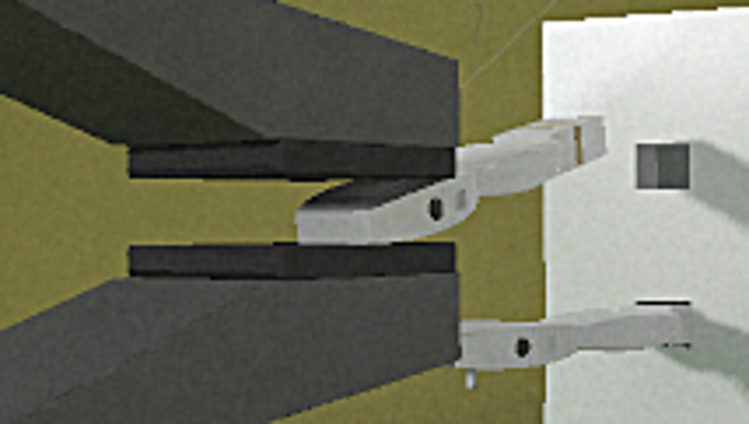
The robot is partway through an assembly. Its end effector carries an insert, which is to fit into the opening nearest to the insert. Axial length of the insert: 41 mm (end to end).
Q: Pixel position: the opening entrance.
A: (662, 166)
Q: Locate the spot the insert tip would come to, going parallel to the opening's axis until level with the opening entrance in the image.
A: (632, 139)
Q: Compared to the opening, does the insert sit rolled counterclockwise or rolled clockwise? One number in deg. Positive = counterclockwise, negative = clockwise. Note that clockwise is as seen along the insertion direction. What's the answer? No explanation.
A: 0
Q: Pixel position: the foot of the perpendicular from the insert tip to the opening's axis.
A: (610, 163)
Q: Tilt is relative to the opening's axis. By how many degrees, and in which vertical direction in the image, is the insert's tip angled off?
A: 9° up
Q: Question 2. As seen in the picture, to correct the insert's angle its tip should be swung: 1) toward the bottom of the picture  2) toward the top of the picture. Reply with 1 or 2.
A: 1
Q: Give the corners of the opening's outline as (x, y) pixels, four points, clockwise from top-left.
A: (634, 144), (689, 142), (690, 188), (634, 189)
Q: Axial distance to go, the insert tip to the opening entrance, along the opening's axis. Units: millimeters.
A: 8 mm
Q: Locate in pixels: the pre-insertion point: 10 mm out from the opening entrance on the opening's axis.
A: (599, 162)
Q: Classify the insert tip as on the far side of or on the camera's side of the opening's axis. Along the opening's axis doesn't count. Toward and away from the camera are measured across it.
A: far side
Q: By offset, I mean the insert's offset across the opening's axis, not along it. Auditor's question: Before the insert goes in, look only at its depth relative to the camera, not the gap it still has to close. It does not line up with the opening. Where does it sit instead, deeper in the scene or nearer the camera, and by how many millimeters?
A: Deeper in the scene, 3 mm
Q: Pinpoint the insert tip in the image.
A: (578, 135)
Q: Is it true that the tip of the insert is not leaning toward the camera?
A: Yes
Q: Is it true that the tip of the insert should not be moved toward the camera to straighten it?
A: No
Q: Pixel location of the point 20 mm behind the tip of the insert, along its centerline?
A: (480, 173)
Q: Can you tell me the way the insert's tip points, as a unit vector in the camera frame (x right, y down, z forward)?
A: [0.47, -0.16, 0.87]
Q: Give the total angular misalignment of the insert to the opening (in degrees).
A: 15
